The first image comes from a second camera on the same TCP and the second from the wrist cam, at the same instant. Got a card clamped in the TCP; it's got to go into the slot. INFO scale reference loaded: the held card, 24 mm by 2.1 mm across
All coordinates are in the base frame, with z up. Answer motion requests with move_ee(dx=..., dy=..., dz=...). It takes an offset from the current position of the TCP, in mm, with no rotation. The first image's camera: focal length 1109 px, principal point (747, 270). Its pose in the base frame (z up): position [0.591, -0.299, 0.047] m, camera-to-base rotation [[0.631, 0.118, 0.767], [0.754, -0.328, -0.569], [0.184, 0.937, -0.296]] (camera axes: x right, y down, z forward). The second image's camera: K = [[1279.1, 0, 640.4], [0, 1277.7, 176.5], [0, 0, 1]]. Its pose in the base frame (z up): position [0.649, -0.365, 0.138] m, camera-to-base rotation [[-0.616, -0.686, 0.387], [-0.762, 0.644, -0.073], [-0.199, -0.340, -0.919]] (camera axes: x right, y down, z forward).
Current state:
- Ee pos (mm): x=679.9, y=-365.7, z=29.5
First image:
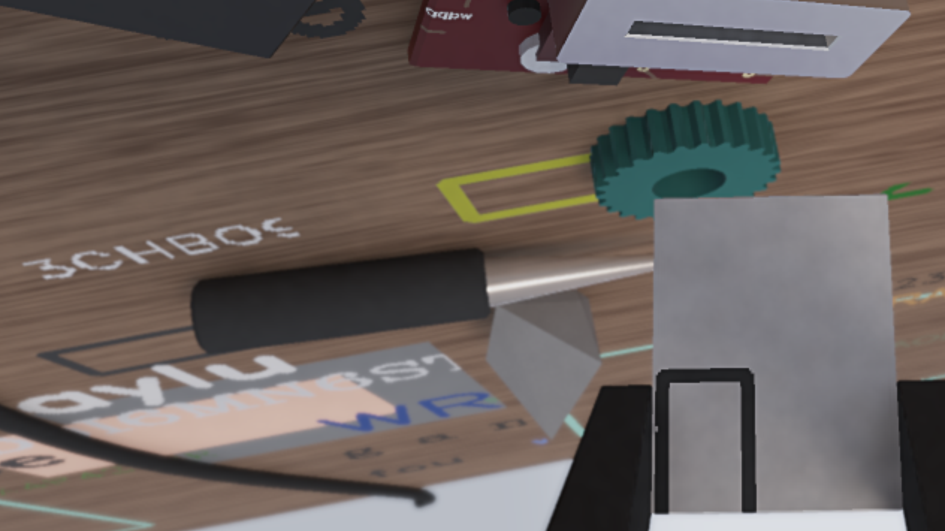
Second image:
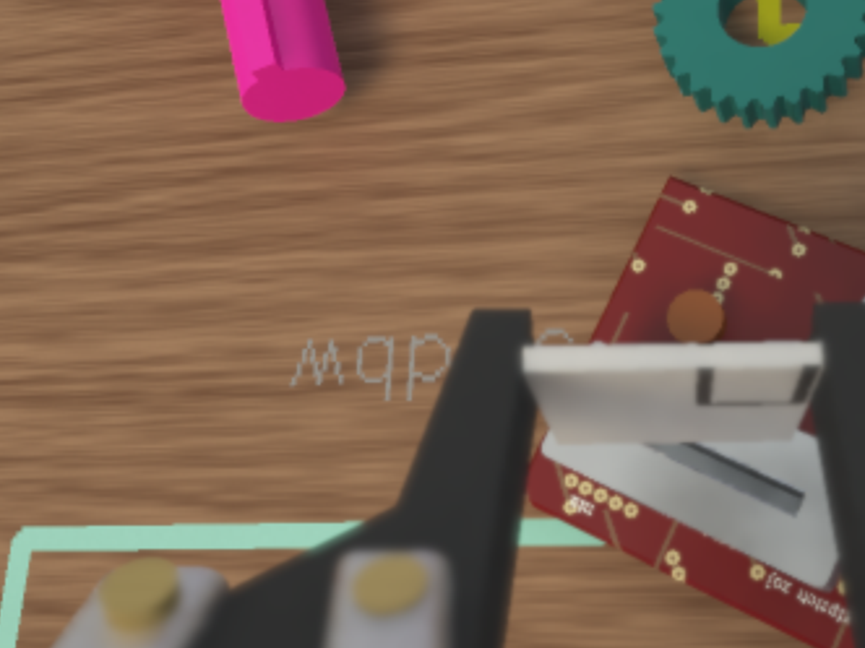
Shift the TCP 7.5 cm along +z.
move_ee(dx=0.0, dy=0.0, dz=75.0)
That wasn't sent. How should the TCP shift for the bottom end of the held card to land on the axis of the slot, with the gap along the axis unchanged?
move_ee(dx=0.1, dy=0.0, dz=0.0)
